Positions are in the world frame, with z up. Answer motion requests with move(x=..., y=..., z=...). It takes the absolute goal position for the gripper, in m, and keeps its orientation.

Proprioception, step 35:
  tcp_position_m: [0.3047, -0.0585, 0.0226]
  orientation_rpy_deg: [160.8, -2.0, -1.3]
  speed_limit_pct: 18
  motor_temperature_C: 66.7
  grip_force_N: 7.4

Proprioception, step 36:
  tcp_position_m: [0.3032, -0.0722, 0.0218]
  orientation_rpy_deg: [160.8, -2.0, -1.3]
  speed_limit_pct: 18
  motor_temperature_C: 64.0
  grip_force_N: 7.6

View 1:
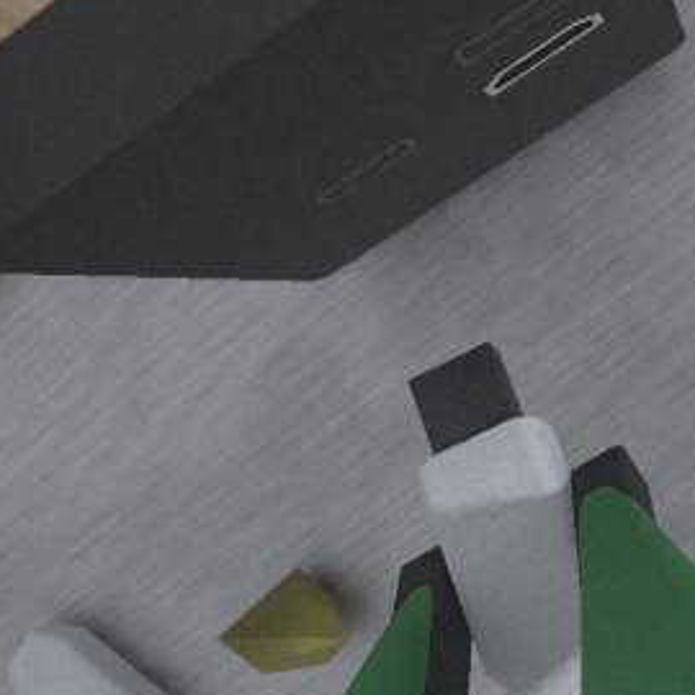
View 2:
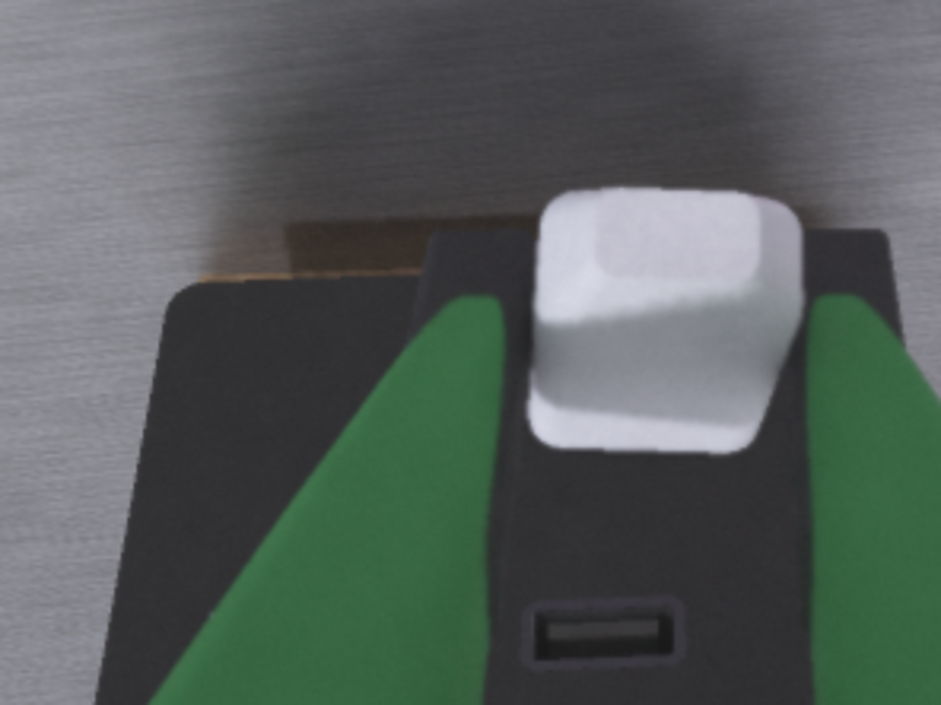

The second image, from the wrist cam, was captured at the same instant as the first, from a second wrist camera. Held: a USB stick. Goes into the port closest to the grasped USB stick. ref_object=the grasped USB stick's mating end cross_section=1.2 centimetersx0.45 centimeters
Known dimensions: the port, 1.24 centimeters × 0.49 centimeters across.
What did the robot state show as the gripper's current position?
[0.3032, -0.0722, 0.0218]
